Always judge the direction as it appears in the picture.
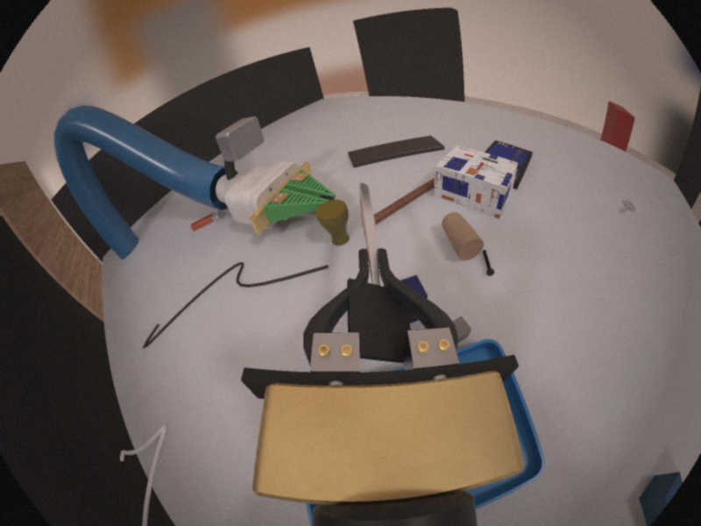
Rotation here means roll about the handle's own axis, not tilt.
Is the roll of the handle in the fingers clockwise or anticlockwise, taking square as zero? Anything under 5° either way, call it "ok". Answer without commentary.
clockwise
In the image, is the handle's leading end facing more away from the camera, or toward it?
away
